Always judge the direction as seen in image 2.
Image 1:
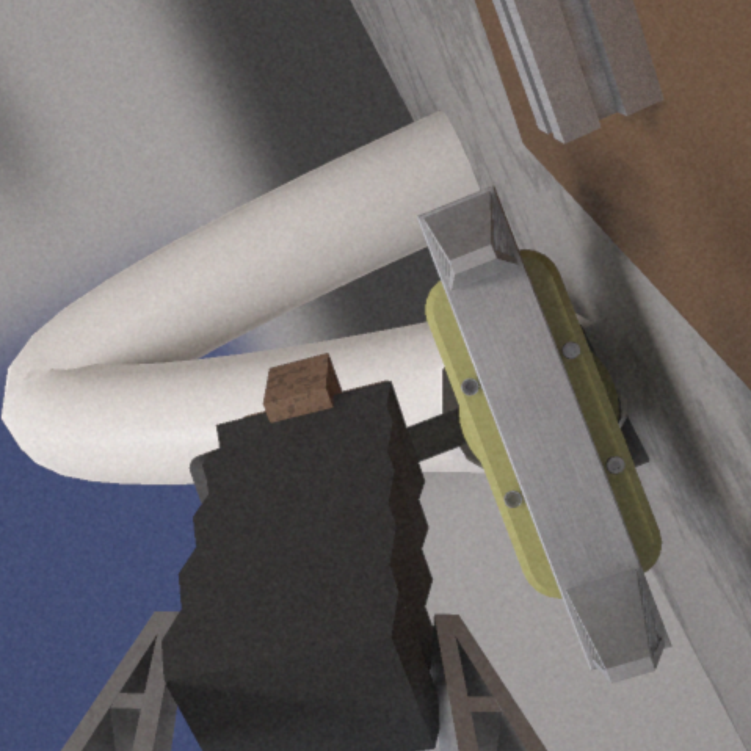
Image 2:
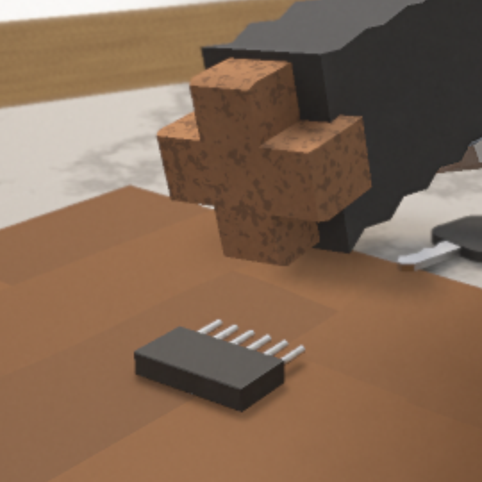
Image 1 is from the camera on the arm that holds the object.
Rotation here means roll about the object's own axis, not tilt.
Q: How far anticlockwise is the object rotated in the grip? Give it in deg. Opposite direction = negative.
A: -18.8

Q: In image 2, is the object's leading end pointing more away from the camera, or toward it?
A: Toward

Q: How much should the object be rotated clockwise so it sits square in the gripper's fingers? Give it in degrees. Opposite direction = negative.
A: -18.8
